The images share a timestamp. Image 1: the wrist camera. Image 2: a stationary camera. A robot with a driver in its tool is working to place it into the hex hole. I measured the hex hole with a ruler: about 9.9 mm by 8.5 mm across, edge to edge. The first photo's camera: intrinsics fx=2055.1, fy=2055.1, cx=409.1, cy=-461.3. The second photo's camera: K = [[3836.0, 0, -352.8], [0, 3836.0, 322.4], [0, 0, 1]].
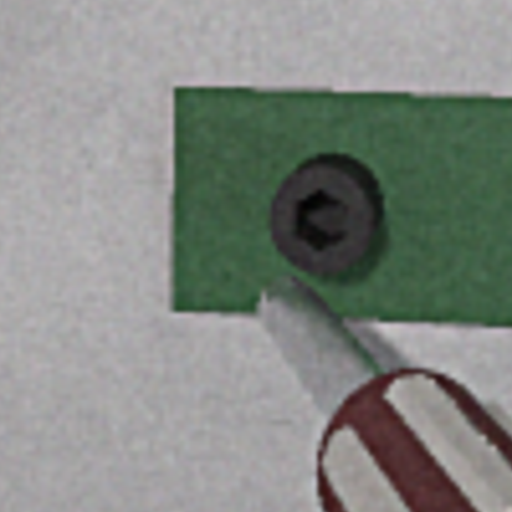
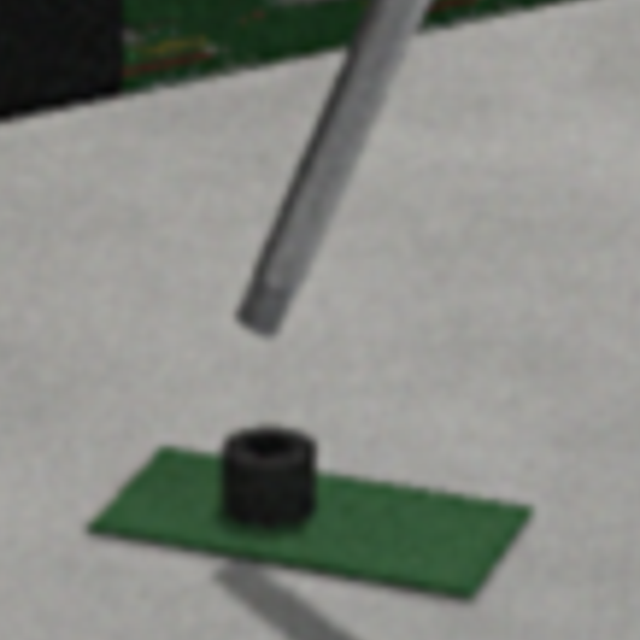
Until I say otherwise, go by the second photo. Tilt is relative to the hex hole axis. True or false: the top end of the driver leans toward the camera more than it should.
True
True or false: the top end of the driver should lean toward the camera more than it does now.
False
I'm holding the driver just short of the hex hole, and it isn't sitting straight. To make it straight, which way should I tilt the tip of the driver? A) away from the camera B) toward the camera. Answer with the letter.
B
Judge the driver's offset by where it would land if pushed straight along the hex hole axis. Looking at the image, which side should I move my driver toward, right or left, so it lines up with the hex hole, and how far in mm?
Right, 2.3 mm
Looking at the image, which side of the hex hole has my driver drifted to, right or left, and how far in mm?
Left, 2.3 mm
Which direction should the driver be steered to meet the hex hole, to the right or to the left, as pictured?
It should be steered to the right.
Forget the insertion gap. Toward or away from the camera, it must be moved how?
Away from the camera
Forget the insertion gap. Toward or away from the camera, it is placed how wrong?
Too much toward the camera
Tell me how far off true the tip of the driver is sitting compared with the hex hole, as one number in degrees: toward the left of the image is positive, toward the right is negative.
20°
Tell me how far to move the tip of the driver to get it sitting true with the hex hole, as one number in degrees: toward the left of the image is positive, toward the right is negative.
-20°
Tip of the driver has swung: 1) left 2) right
1
